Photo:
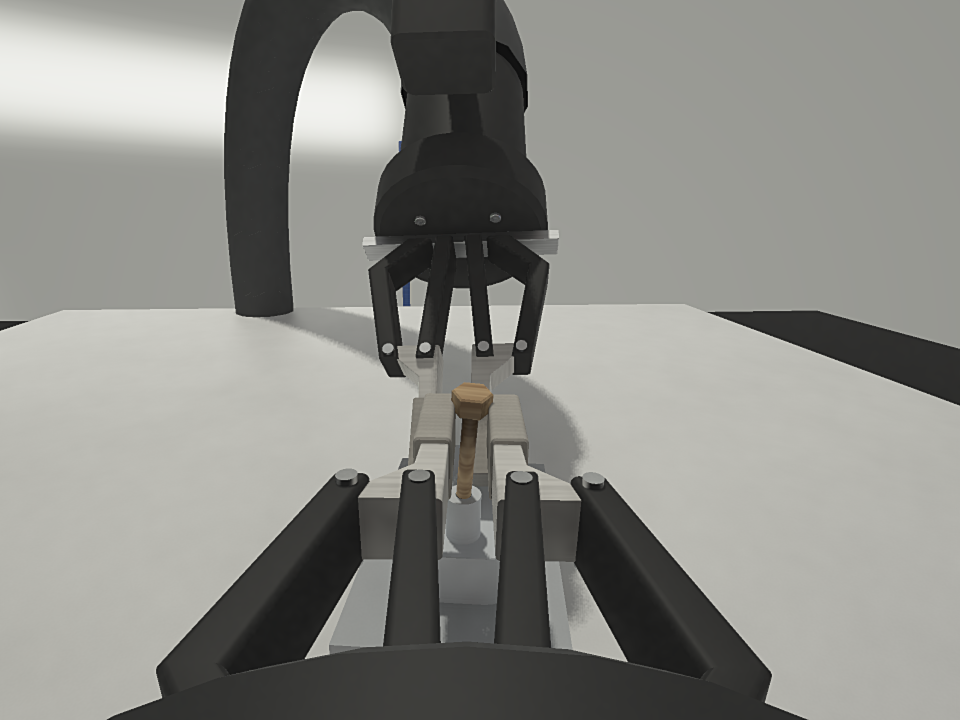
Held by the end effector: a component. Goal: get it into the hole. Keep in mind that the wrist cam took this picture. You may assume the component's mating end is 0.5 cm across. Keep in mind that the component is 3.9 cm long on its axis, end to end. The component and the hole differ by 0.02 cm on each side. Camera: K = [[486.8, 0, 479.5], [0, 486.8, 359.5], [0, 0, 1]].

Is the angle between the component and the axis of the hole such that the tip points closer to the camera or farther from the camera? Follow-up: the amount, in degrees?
farther, 9 degrees
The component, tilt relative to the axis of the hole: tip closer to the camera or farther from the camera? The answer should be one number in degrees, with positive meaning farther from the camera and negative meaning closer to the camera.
9
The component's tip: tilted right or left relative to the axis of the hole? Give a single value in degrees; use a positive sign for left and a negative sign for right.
3
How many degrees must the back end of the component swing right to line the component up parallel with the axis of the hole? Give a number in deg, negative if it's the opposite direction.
-3
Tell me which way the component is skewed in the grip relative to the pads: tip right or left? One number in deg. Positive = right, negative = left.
-3
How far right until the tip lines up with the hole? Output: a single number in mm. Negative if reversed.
0.0
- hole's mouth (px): [463, 494]
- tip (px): [463, 493]
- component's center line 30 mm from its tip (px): [470, 417]
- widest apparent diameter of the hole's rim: 17 px
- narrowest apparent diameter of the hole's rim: 9 px
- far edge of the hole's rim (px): [463, 489]
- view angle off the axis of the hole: 56 degrees
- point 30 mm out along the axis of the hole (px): [464, 410]
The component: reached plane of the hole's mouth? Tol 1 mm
yes
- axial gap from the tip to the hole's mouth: 0.6 mm
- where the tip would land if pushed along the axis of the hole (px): [463, 495]
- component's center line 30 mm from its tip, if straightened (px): [464, 409]
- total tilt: 10 degrees
